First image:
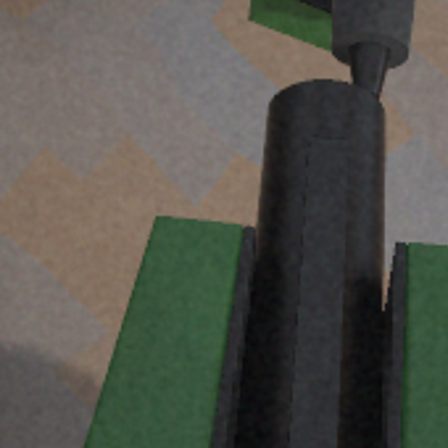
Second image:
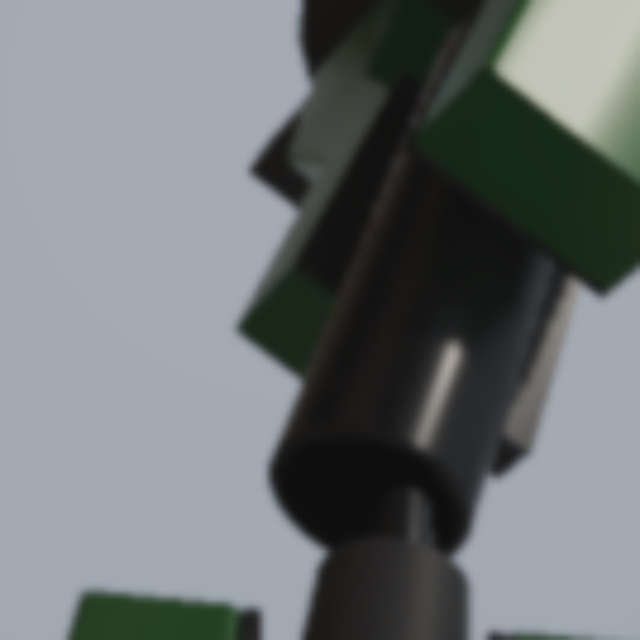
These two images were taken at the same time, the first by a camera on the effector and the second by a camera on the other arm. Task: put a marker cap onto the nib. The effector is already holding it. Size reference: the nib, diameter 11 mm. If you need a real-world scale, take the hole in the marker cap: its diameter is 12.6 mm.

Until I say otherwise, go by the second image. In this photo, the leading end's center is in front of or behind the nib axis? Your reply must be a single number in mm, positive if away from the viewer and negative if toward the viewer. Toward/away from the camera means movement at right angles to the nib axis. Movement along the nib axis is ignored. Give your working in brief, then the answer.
The second image: leading end at (367, 502), nib at (403, 502)
The first image: leading end at (326, 113), nib at (366, 97)
Let g be the gap along the axis, d the offset away from the second image's camera, and s the offset to the right in the second image
s ≈ -2.4 mm
In the second image it looks -0.3 mm out along the axis: 0.8 g - 0.6 d - 0.01 s = -0.3
In the first image it looks -4.7 mm across the axis (right is positive): -0.87 d + 0.49 s = -4.7
Solving: g = 2.6 mm, d = 4.1 mm
So: +4.1
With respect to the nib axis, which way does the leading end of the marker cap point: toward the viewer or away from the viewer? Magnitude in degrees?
Toward, 3°
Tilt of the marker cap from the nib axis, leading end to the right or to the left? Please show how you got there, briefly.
Leading end at (367, 502)
30 mm back along its center line: (471, 218)
If it were straight, that would be at (412, 193)
The difference has a component of 61.8 px to the right
At about 12.76 px/mm, that's 61.8 / 12.76 = 4.8 mm
Its rear end leans asin(4.8 / 30) = 9° that way, so its leading end points to the left
So: Left
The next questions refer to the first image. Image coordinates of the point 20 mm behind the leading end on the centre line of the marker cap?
(318, 261)
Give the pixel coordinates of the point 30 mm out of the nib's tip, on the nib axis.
(347, 343)
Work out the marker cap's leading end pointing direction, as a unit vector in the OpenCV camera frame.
[0.07, -0.72, 0.69]
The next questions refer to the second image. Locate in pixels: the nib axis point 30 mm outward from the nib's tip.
(444, 184)
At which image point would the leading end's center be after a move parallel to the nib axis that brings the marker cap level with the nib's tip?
(363, 534)
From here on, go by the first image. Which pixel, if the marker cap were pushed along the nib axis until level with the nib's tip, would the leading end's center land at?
(328, 94)
